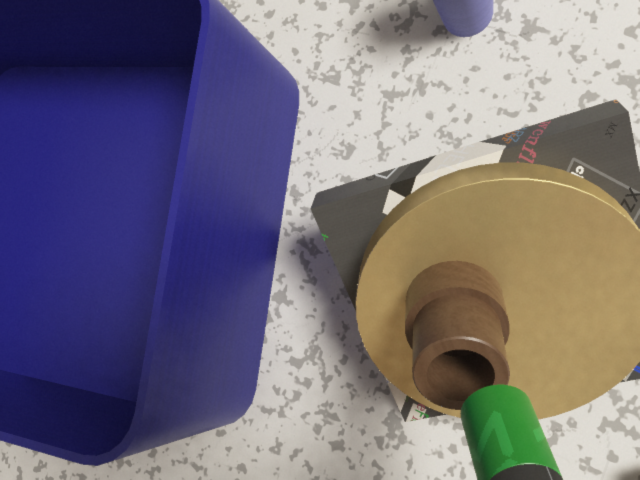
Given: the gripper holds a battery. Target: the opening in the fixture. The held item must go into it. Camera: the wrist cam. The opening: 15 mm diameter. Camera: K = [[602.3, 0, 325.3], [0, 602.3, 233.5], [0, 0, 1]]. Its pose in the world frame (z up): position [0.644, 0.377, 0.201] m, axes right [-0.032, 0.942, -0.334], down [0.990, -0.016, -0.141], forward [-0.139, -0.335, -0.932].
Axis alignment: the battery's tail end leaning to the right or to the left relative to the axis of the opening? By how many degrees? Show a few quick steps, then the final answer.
Leading end at (495, 409)
10 mm back along its center line: (508, 449)
If it were straight, that would be at (501, 448)
The difference has a component of 7.5 px to the right
At about 5.5 px/mm, that's 7.5 / 5.5 = 1.4 mm
Its tail end leans asin(1.4 / 10) = 8° that way, so its leading end points to the left
Answer: right, 8 degrees

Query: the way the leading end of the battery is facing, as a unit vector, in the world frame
[-0.59, -0.29, -0.75]

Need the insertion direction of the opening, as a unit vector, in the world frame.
[-0.59, -0.16, -0.79]

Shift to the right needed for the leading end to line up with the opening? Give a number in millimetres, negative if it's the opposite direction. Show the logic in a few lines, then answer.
Leading end at (495, 409), opening at (460, 375)
Gap along the axis ≈ 12.1 mm
Pushed straight in, it lands at (489, 369)
Its miss has a component of 29.3 px to the right
Scale that way ≈ 4.62 px/mm
Offset = 29.3 / 4.62 = 6.3 mm
Answer: -6.3

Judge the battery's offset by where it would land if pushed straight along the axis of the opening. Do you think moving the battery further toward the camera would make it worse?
Yes

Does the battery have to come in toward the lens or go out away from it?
out

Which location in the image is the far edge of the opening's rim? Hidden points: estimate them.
(463, 400)

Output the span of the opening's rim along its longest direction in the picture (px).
68 px

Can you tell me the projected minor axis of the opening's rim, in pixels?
51 px

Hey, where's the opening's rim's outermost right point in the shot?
(494, 373)

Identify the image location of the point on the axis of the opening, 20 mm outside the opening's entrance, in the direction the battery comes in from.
(466, 445)
